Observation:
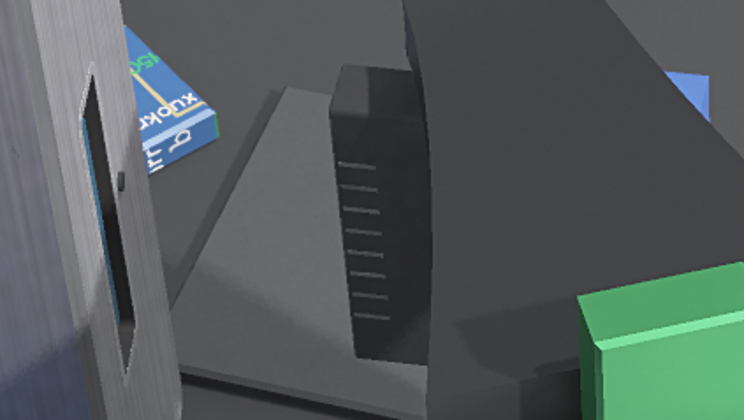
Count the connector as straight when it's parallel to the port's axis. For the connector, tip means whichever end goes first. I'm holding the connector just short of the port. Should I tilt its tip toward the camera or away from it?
Toward the camera.
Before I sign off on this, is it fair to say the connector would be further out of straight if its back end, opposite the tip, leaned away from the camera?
No
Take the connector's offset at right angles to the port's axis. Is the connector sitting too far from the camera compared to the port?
Yes
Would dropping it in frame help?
Yes
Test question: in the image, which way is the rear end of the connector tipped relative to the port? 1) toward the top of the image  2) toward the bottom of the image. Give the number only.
2
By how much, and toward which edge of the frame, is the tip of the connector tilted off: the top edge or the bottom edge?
4° toward the top edge
